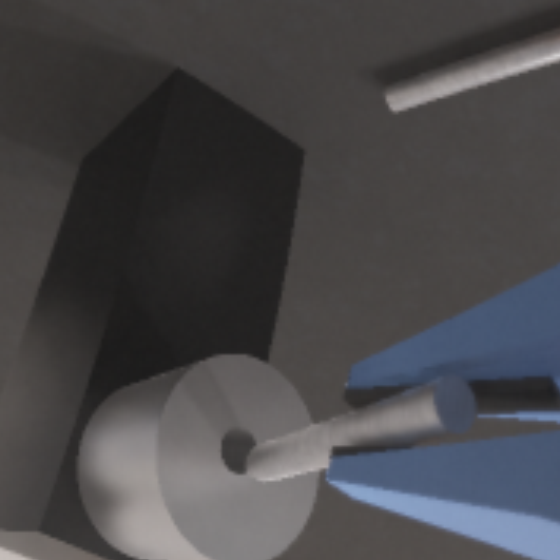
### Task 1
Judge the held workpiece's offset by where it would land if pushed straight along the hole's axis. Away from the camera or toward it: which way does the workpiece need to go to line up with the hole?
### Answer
toward

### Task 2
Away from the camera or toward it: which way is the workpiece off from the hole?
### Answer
away

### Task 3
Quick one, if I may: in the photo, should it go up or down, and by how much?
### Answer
Up, 2.5 mm

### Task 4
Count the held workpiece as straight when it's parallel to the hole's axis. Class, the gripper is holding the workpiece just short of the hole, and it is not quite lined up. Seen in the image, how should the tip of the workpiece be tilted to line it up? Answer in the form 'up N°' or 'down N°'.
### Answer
up 4°

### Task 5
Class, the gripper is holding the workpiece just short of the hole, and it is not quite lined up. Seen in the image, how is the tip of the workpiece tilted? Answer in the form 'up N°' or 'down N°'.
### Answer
down 4°

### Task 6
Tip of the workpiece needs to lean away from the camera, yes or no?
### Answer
No

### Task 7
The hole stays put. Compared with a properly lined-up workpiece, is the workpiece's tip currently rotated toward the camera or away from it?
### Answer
The tip is rotated 14° away from the camera.
